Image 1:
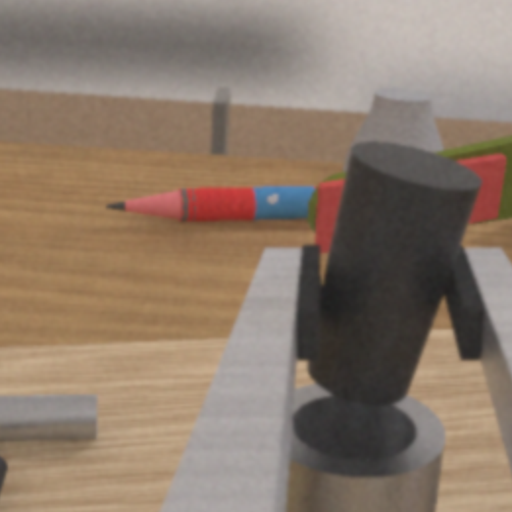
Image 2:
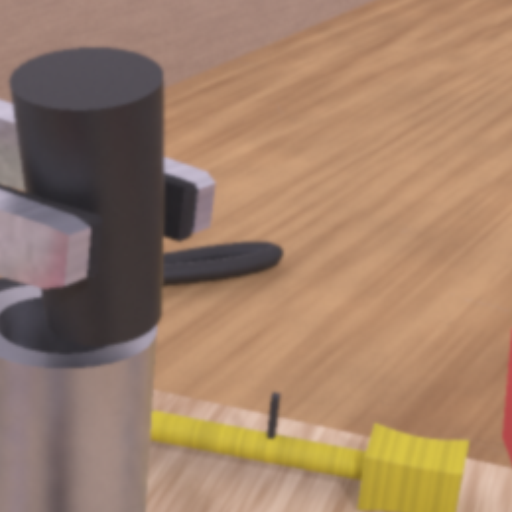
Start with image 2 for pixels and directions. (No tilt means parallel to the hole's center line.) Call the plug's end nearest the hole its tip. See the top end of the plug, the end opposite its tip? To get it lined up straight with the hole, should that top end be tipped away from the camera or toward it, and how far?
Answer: Away from the camera, 7 degrees.
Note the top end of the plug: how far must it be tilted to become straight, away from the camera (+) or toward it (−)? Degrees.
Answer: 7°
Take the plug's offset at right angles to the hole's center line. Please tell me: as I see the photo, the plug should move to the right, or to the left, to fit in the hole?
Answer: To the left
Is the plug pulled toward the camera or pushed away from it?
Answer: pulled
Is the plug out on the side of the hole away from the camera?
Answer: No
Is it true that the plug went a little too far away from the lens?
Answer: No
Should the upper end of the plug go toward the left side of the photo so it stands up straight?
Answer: No
